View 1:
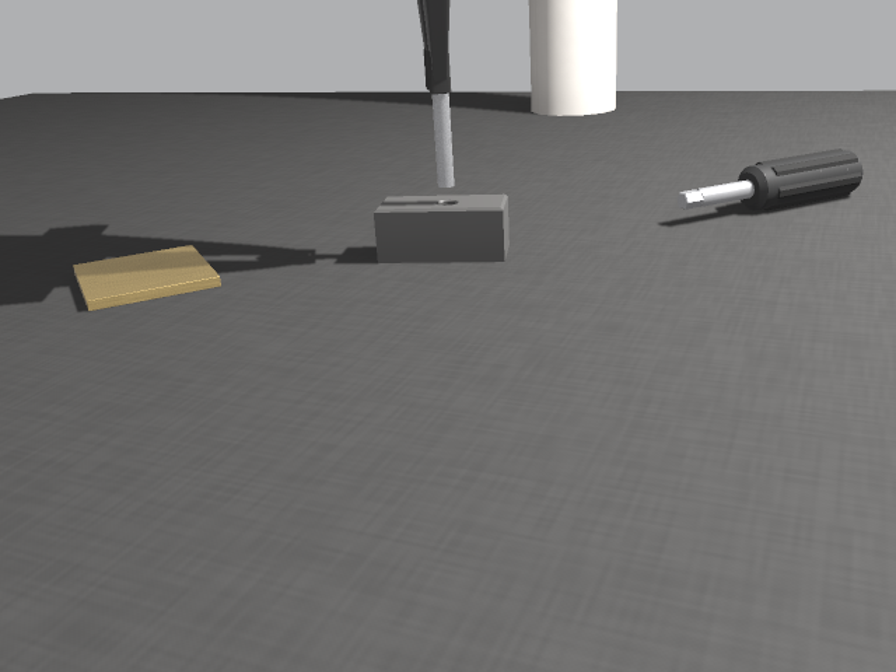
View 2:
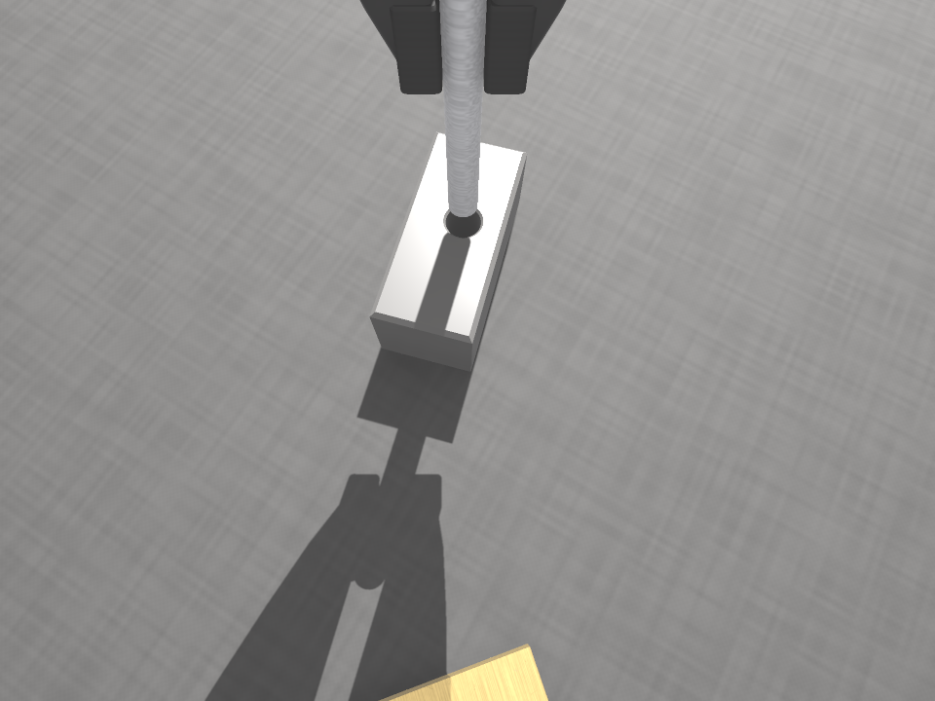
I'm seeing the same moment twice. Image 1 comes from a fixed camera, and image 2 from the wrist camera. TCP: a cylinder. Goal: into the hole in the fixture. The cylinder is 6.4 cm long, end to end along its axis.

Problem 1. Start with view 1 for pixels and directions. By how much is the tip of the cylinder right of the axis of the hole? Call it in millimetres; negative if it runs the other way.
0

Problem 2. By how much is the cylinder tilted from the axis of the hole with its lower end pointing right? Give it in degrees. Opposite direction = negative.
0

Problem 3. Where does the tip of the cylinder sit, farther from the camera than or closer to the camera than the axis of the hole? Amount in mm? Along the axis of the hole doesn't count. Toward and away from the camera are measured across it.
0 mm

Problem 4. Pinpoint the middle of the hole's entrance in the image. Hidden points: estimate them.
(447, 202)

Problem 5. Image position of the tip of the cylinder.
(446, 186)

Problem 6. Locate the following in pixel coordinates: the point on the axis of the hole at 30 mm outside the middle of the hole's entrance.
(443, 138)

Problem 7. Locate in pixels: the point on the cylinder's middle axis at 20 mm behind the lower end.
(443, 143)

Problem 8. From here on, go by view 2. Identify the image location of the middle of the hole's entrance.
(463, 220)

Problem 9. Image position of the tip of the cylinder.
(463, 204)

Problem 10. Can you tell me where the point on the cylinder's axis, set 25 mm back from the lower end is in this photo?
(463, 139)

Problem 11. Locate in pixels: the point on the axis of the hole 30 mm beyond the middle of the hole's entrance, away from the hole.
(463, 147)

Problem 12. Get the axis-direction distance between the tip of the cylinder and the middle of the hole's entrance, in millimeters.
8

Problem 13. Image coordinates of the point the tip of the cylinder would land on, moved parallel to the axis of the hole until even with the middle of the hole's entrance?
(463, 220)

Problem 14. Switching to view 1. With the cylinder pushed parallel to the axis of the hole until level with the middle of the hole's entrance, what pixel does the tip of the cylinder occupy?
(447, 202)

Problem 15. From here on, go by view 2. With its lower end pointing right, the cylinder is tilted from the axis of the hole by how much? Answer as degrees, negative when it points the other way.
0
